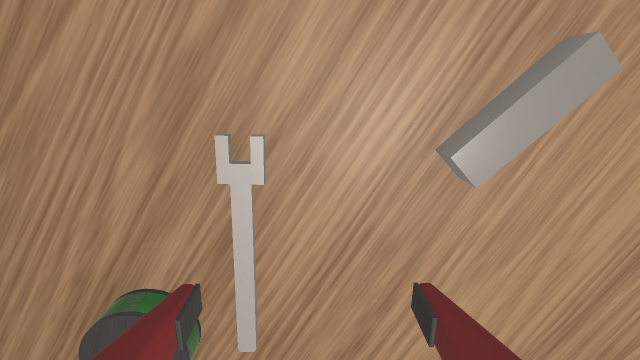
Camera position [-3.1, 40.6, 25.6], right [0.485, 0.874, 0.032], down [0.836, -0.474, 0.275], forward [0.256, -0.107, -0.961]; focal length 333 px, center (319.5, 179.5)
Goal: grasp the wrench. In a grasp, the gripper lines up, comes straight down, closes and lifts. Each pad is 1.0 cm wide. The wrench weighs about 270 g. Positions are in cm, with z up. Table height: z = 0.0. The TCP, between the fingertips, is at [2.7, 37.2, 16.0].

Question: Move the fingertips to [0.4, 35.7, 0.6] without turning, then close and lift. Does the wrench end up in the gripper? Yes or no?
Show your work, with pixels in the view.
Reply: Open fingertips: [230, 158] and [322, 159]
Their height above the table: 0.6 cm
Way in: a finger hits the wrench at [228, 163].
Answer: No
